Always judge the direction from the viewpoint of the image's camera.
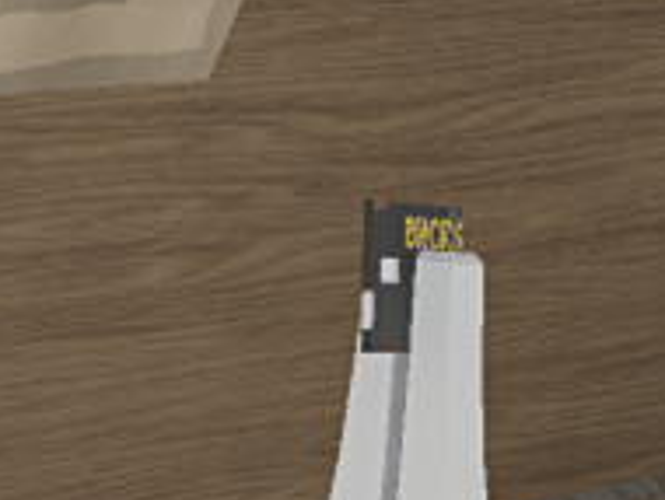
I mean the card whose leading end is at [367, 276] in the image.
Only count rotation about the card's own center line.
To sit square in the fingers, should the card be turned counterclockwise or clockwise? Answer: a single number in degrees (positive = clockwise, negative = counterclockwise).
3
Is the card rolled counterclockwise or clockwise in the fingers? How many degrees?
Counterclockwise, 3 degrees
